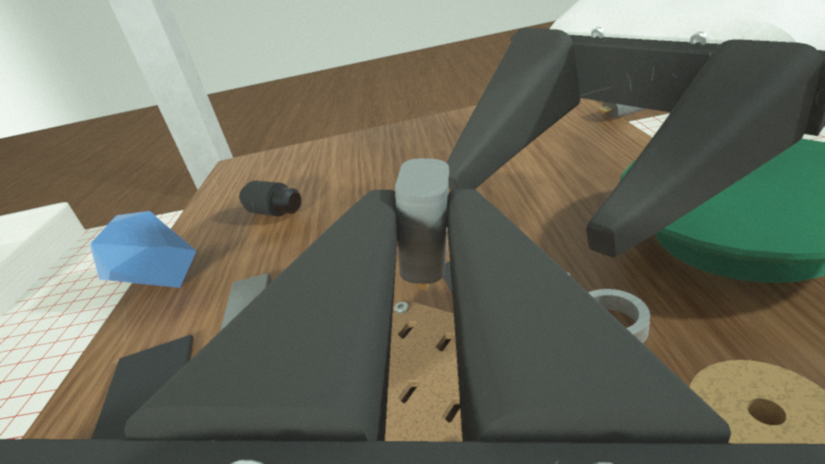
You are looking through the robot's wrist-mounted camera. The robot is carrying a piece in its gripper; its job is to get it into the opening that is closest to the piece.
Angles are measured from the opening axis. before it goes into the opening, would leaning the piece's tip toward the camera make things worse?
no

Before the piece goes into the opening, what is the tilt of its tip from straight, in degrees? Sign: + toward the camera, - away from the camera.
-4°

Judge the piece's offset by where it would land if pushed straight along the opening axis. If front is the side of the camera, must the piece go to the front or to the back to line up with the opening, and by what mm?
To the front, 3.1 mm.

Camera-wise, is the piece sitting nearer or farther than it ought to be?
farther

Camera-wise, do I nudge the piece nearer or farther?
nearer

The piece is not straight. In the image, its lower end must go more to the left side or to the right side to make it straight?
right

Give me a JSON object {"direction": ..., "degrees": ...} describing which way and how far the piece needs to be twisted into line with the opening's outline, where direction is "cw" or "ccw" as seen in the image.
{"direction": "cw", "degrees": 26}
